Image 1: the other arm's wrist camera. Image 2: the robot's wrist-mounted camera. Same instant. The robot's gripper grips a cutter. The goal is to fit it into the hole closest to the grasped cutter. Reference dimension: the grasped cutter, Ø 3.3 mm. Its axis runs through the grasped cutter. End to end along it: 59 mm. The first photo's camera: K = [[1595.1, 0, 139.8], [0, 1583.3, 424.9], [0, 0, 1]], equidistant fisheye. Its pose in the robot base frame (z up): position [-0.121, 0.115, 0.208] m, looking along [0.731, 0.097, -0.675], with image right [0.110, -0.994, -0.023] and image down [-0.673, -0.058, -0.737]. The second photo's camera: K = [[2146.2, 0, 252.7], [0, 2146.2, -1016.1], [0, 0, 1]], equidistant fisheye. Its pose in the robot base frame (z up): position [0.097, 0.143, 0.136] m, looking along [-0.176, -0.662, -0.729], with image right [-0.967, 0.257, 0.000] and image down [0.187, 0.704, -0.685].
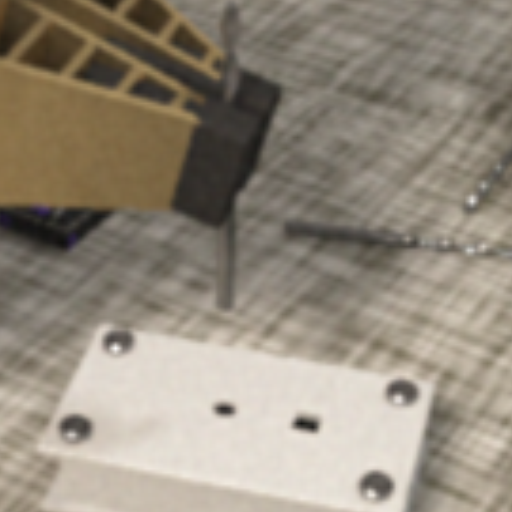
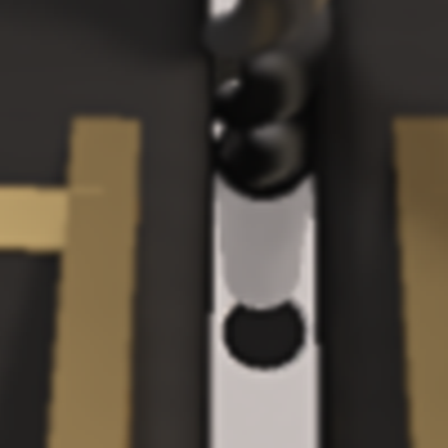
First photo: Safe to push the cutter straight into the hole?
Yes. It's lined up and straight, so slide it straight in.

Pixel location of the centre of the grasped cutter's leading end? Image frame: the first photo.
(225, 307)

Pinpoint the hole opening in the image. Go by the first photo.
(225, 407)

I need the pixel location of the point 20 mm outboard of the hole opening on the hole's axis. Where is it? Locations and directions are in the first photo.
(226, 320)

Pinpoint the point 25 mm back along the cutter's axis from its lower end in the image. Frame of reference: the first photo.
(227, 186)

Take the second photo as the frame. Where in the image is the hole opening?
(263, 330)

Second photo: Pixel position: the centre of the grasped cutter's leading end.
(261, 273)

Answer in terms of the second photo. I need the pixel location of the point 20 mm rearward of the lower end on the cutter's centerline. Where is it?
(263, 188)

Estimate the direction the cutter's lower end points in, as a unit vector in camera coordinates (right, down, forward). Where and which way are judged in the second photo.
[0.00, 0.69, 0.73]

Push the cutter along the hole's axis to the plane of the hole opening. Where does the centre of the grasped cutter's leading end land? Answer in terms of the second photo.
(259, 335)

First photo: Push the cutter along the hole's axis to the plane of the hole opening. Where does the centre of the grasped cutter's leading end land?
(224, 405)
